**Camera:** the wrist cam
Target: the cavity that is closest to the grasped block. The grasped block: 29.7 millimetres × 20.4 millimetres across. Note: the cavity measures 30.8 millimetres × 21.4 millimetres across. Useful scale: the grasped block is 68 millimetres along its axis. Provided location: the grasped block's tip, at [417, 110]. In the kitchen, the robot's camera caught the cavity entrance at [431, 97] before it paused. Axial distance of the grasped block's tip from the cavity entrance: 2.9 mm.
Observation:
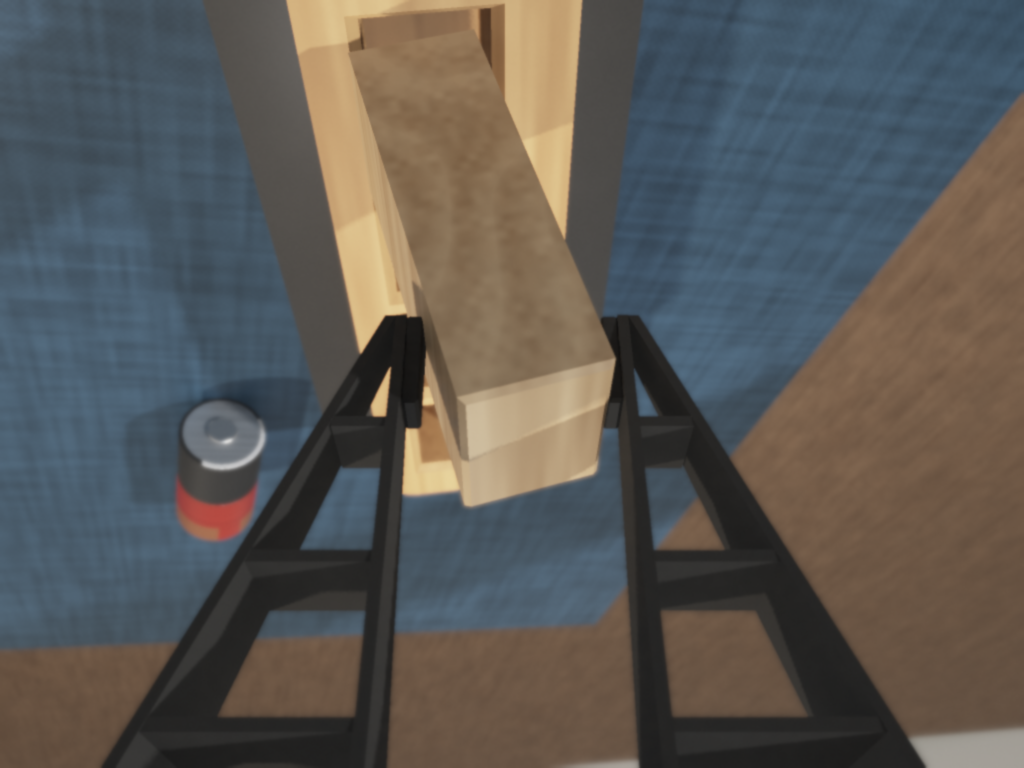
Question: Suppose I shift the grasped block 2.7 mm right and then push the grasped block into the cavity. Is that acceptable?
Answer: Not yet. Swing the grasped block's rear end 9 deg left, pivoting on its leading end. Then make that move, and push it straight in.
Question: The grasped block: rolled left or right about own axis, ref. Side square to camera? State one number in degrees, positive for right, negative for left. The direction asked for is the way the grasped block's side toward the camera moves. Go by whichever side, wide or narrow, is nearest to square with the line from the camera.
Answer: 11
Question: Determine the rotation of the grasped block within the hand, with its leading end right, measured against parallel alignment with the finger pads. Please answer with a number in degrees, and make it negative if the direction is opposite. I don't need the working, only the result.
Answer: -17
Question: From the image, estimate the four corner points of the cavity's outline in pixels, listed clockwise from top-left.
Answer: [358, 26], [492, 15], [494, 158], [378, 169]
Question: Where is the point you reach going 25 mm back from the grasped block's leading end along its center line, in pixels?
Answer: [454, 215]
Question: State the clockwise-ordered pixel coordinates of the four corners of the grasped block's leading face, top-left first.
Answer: [352, 52], [467, 31], [471, 159], [372, 179]
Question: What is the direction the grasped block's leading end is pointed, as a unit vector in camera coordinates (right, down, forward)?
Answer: [-0.28, -0.80, 0.52]
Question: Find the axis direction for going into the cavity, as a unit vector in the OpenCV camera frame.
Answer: [-0.13, -0.82, 0.56]
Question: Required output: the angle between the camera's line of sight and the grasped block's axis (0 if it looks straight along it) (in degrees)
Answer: 43
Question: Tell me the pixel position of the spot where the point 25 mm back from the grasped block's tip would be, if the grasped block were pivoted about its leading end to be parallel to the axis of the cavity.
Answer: [430, 217]
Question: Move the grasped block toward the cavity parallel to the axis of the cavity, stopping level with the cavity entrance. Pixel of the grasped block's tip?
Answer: [415, 98]
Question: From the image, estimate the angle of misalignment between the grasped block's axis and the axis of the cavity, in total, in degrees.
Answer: 9
